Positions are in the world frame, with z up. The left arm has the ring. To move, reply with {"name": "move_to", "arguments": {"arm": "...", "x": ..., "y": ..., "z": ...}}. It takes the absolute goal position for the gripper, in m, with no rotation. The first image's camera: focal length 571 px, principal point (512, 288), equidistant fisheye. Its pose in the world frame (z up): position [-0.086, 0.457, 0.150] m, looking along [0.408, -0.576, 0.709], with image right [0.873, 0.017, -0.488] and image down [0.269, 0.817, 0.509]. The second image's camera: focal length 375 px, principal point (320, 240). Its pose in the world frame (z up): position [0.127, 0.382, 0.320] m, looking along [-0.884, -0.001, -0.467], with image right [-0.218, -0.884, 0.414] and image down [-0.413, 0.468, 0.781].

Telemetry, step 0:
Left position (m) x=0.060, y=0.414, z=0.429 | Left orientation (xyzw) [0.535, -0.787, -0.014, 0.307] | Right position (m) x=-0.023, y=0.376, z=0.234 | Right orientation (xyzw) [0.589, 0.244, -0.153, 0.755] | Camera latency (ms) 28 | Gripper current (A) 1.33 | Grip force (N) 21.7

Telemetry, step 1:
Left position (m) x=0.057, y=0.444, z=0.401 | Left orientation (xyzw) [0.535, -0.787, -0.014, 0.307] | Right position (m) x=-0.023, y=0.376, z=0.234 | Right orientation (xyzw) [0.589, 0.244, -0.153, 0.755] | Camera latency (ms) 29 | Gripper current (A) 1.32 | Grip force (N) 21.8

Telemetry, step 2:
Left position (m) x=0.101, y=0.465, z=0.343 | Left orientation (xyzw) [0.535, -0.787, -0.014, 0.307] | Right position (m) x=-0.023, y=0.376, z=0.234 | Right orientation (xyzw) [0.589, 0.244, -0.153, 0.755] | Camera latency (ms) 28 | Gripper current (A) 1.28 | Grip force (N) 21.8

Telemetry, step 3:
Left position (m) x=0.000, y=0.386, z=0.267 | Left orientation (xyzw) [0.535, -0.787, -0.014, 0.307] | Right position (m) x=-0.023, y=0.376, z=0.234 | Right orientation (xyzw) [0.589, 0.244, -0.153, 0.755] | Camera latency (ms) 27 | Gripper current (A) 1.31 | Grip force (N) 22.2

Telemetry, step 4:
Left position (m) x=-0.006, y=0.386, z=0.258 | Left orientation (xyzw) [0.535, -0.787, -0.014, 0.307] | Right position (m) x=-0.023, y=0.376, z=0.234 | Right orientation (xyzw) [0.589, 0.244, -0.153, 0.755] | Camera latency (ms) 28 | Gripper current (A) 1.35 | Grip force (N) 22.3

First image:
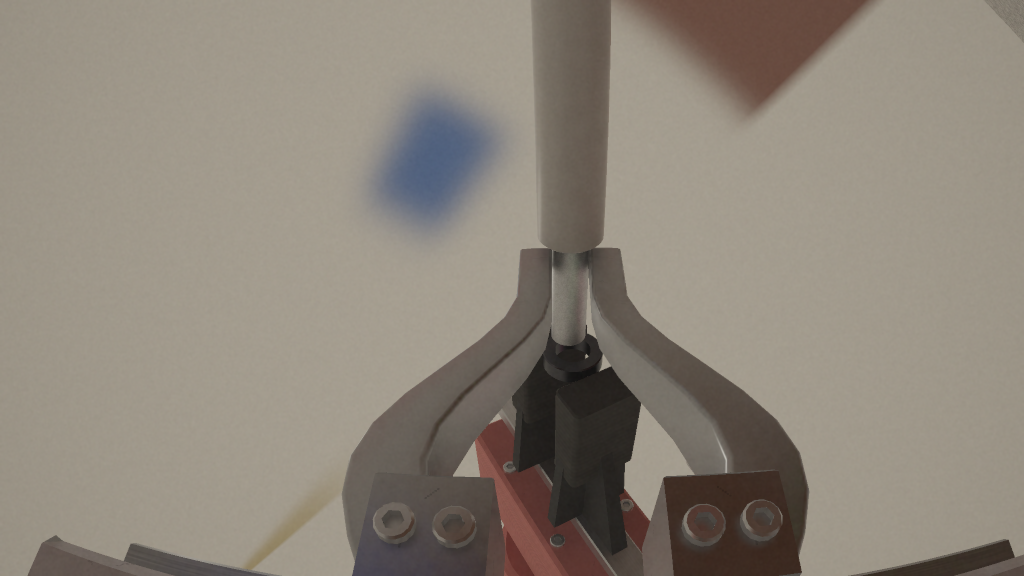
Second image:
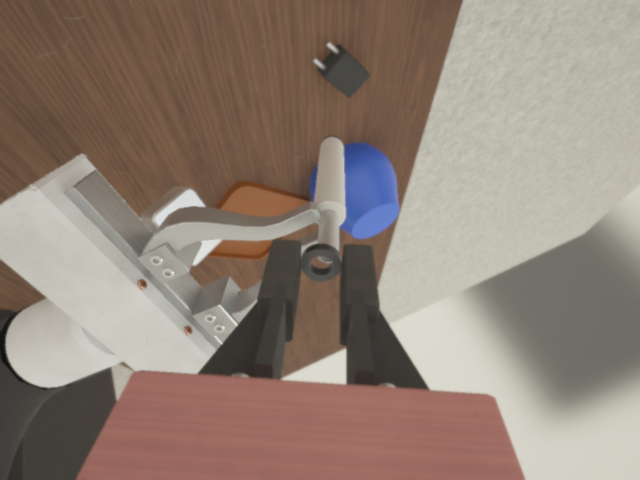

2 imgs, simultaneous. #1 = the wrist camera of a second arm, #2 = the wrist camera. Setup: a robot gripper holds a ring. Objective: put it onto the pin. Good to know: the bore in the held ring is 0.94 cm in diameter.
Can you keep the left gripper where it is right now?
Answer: {"name": "move_to", "arguments": {"arm": "left", "x": -0.006, "y": 0.386, "z": 0.258}}
